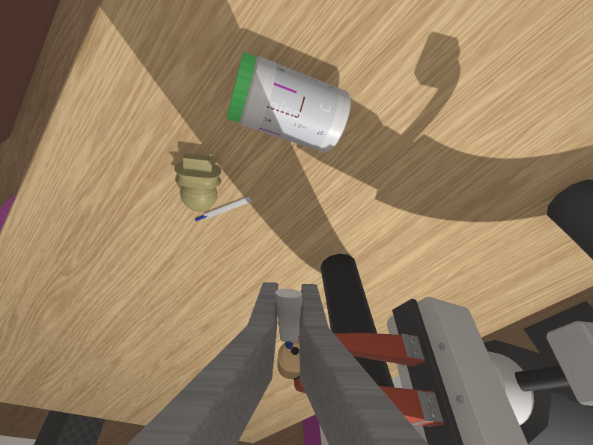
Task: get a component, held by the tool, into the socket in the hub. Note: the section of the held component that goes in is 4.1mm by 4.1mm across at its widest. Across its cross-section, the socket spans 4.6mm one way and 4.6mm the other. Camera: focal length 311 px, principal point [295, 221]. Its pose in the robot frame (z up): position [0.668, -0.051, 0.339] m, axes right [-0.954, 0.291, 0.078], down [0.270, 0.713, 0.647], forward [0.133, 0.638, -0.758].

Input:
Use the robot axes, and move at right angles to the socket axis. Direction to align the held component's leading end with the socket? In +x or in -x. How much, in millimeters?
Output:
-x, 3.1 mm
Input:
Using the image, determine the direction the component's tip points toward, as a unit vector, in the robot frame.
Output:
[0.27, 0.92, -0.29]
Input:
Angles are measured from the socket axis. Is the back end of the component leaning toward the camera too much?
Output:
Yes
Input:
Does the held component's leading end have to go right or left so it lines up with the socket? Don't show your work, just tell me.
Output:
Right
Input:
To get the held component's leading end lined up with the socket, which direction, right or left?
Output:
Right
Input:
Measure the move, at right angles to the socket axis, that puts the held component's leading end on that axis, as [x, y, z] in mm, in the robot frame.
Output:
[-3.1, 1.4, 1.8]
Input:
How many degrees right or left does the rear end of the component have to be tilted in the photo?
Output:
1.5° right.
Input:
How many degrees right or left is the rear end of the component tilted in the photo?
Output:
1.5° left.
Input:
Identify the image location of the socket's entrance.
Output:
[295, 350]
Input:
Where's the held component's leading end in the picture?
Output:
[289, 345]
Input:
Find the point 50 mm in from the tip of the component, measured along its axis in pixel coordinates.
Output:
[288, 321]
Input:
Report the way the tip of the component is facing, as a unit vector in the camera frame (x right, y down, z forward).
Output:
[-0.01, 0.54, 0.84]
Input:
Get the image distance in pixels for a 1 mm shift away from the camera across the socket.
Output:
1.8
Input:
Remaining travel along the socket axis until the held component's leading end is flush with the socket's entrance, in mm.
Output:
3.9 mm
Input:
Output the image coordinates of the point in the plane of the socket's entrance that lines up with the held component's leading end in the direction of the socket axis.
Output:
[288, 347]
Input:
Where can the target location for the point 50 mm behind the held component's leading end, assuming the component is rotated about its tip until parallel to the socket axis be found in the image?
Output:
[295, 303]
